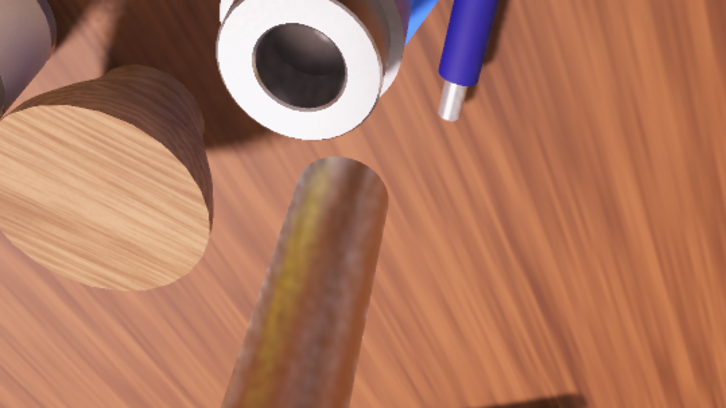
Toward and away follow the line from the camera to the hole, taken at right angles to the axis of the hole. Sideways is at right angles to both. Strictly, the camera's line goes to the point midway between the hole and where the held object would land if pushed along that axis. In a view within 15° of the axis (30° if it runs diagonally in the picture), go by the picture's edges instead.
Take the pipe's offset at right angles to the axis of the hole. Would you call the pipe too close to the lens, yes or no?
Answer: No

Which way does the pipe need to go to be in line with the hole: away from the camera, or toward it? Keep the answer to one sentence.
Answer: It needs to go toward the camera.

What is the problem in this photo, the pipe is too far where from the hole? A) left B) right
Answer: B
